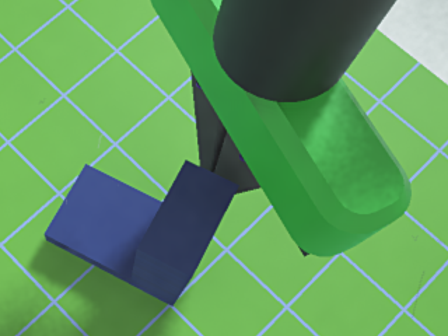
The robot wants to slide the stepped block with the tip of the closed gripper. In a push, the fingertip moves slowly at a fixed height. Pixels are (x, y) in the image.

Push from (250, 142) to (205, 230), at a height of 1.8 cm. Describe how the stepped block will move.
It slides, and turns clockwise by about 20° (seen from above).

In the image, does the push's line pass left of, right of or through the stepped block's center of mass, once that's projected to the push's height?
Right of it

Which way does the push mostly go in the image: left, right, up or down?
down
